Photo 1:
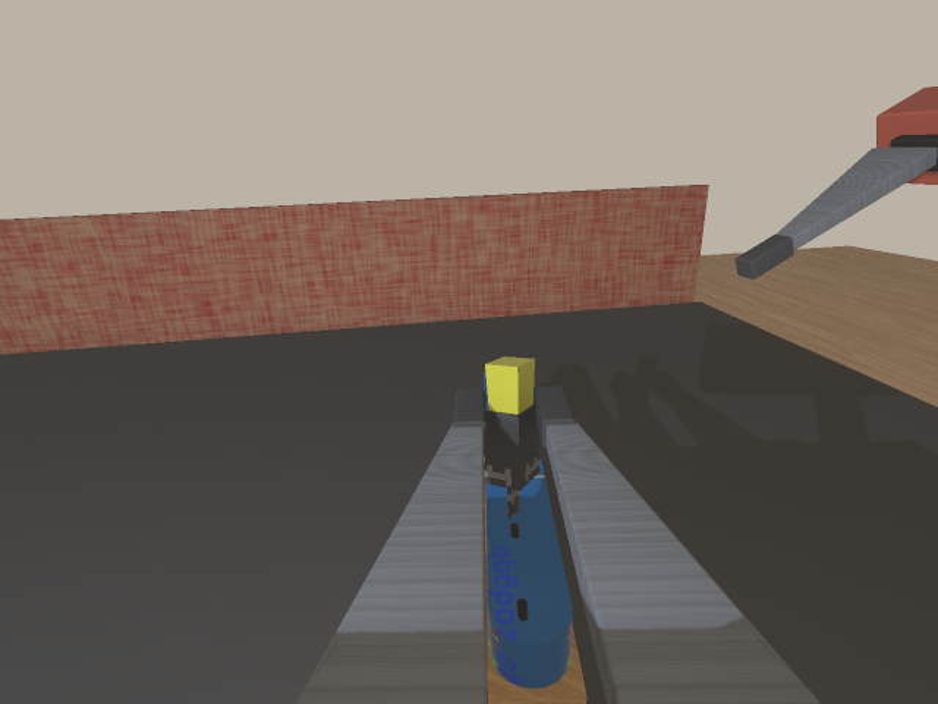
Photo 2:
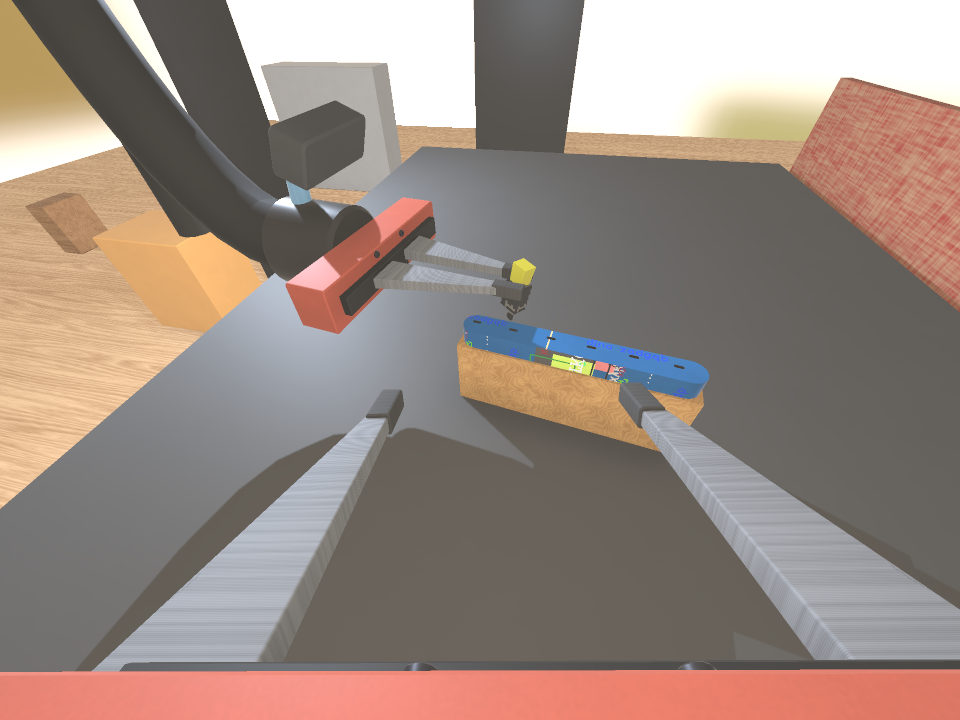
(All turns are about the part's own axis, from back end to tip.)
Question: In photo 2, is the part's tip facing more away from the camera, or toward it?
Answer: away
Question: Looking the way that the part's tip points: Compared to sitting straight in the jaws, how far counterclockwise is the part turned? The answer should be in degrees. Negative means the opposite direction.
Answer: -29
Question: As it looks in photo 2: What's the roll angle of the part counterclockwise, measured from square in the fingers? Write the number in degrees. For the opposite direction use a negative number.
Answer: -29
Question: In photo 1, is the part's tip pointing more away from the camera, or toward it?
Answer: away
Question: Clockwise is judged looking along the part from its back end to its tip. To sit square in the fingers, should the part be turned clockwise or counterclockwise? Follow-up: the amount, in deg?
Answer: counterclockwise, 29°
